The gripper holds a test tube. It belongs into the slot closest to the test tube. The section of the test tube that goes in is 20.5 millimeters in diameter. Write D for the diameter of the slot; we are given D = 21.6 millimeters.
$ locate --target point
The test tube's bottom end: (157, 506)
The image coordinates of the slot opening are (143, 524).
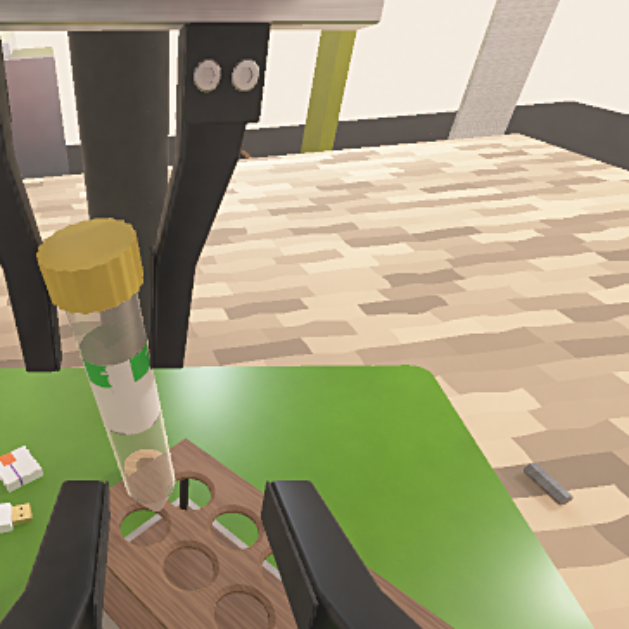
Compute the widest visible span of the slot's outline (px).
47 px
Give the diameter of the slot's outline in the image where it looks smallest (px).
38 px
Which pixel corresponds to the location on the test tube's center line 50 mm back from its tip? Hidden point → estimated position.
(136, 431)
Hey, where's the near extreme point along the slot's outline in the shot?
(143, 543)
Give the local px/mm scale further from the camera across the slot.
1.8
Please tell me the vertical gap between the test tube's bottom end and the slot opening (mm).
12.2 mm
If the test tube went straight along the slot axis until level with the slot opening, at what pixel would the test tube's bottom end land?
(157, 523)
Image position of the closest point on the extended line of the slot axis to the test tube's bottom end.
(142, 507)
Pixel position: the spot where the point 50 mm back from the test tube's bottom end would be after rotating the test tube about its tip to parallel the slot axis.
(154, 421)
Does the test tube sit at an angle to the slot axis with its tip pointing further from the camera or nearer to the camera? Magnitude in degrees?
Further, 5.0°
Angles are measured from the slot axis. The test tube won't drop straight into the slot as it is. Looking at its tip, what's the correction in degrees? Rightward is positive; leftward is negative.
-7.7°
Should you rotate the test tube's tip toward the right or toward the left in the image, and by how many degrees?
Toward the left, 7.7°
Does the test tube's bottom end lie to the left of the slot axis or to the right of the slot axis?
Right
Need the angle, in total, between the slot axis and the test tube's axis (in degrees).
9.2°
